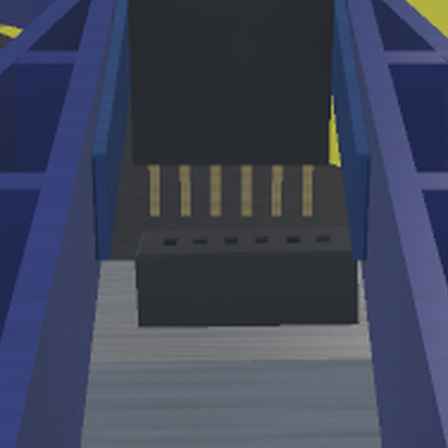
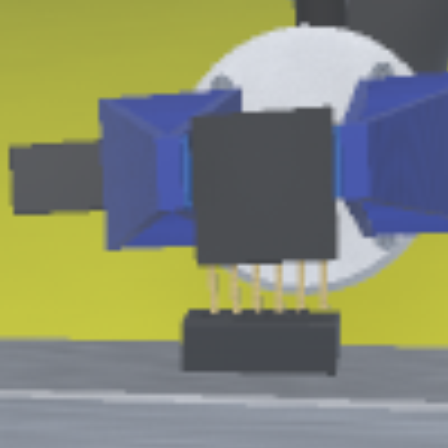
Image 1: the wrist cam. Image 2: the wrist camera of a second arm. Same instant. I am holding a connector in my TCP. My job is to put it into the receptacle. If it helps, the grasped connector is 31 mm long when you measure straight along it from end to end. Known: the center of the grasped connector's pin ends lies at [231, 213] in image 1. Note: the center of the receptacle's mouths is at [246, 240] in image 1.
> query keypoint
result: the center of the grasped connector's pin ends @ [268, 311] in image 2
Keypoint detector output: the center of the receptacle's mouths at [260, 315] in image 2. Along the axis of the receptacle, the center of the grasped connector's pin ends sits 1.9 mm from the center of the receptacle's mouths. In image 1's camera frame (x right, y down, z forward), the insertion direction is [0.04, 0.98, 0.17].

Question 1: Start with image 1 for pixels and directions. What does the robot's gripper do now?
Tilt the connector's rear end 2.3 degrees left and 12.4 degrees farther from the camera, pivoting on its tip. Twist it 2.6 degrees clockwise, as seen from its rear end. Shift the connector 1.6 mm right and 3.5 mm closer to the camera. Then slide it straight in.
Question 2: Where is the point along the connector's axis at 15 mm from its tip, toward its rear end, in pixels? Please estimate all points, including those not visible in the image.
[231, 100]
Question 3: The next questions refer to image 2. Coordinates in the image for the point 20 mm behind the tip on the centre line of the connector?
[264, 184]
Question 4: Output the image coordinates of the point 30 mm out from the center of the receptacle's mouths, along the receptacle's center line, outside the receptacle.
[258, 131]
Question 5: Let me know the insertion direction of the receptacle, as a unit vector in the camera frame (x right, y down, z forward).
[0.07, 0.92, 0.38]
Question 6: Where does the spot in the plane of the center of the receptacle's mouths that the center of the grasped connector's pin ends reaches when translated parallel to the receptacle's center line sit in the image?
[269, 322]
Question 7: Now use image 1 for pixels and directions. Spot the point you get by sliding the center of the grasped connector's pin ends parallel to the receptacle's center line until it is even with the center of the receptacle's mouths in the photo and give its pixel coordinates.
[231, 228]
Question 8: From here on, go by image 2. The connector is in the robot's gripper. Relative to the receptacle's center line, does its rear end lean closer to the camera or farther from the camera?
Farther
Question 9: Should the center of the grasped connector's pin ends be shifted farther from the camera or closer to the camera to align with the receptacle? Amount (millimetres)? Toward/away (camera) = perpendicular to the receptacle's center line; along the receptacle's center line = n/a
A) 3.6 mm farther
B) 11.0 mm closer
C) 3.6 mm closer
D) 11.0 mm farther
A
